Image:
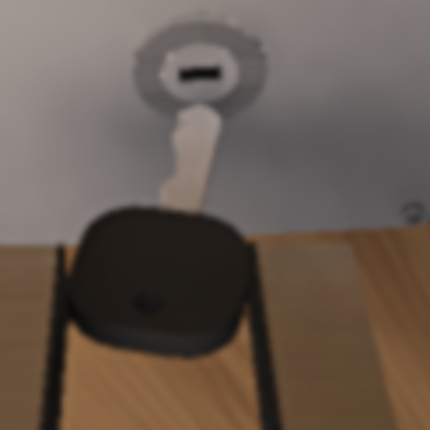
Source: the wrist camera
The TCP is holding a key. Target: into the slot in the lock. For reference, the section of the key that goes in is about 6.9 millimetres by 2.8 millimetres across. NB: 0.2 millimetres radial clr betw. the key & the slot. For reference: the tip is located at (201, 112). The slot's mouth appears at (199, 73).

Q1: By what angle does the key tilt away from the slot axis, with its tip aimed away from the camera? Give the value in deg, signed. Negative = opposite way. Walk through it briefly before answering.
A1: Tip at (201, 112)
30 mm back along its center line: (170, 234)
If it were straight, that would be at (213, 263)
The difference has a component of 25.9 px closer to the camera
At about 4.94 px/mm, that's 25.9 / 4.94 = 5.2 mm
Its rear end leans asin(5.2 / 30) = 10° that way, so its tip points farther from the camera
Answer: +10

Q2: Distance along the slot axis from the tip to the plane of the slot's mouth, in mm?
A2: 7.6 mm

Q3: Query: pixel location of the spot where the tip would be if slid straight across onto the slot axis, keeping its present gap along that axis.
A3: (202, 104)

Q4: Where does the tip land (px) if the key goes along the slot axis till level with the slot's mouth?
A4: (199, 81)

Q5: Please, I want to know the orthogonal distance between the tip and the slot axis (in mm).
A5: 1.8 mm
